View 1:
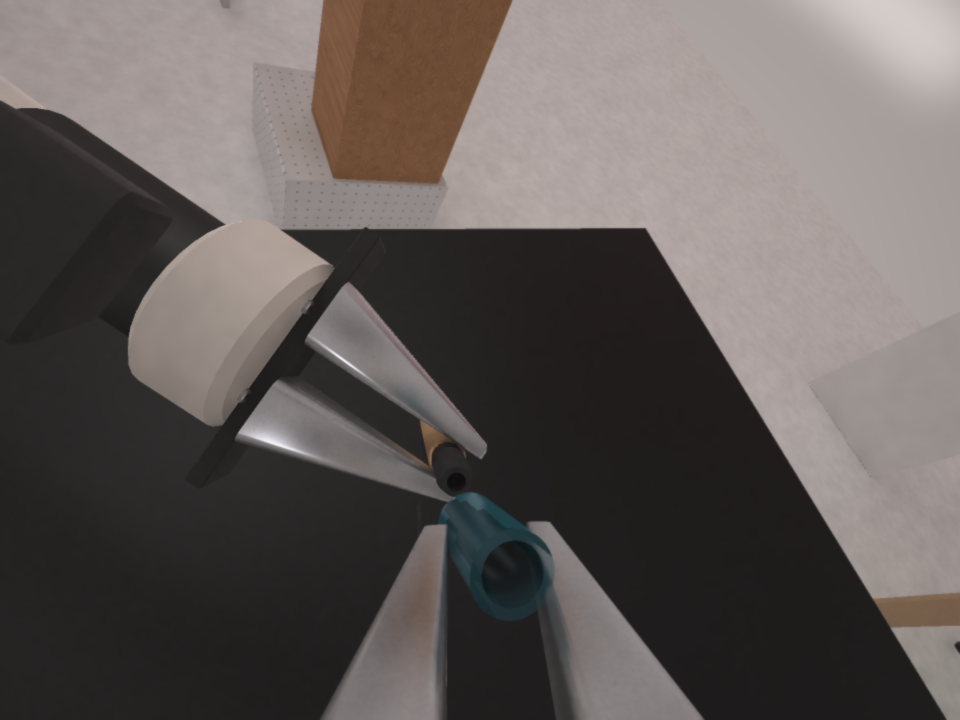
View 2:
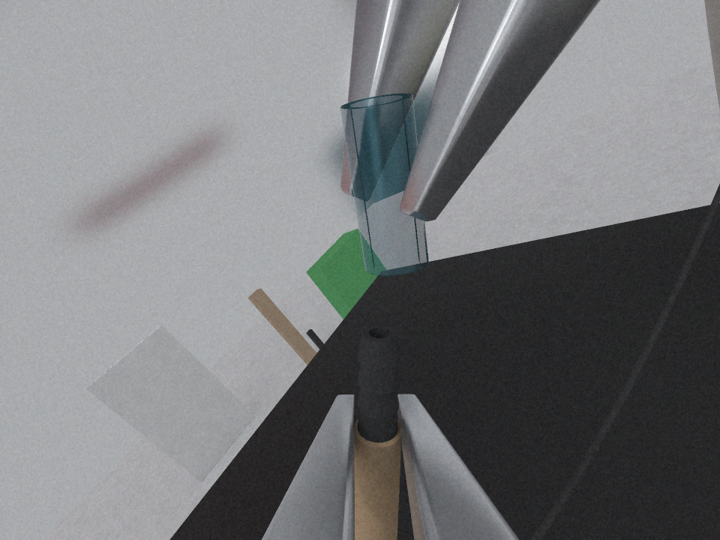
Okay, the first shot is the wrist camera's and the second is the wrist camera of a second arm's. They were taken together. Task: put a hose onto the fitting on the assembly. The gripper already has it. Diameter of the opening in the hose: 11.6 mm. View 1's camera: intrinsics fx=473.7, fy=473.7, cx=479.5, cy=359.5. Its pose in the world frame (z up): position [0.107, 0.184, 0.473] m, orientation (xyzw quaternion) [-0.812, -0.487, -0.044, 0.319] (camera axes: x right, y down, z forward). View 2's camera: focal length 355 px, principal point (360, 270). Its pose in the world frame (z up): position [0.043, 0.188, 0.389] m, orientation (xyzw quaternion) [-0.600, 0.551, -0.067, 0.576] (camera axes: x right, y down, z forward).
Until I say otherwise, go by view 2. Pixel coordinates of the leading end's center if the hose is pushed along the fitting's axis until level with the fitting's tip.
(394, 325)
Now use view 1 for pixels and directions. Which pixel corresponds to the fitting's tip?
(456, 482)
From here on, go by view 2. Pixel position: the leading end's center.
(396, 265)
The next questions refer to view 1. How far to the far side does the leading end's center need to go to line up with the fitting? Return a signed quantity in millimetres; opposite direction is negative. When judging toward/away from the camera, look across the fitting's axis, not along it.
-6
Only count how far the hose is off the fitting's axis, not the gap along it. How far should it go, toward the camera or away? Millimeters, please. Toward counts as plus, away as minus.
+6 mm
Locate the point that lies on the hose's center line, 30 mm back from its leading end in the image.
(501, 560)
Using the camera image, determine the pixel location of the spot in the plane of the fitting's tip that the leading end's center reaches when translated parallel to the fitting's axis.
(460, 502)
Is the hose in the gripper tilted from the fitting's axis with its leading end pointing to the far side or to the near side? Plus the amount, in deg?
far side, 6 degrees
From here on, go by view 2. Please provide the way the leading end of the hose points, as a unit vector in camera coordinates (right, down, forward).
[0.15, 0.94, 0.30]
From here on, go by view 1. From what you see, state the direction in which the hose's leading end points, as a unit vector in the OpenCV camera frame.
[-0.24, 0.10, 0.97]
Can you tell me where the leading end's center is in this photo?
(468, 523)
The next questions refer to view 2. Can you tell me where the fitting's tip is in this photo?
(379, 333)
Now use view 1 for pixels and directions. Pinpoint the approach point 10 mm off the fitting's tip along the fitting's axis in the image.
(460, 492)
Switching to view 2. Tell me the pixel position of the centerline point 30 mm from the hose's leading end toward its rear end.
(380, 139)
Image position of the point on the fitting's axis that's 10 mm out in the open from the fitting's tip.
(380, 296)
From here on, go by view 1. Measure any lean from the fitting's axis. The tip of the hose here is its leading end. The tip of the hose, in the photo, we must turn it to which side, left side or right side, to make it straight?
right
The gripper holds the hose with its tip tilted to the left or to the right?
The tip is tilted to the left.
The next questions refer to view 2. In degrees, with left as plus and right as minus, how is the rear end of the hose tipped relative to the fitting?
+9°
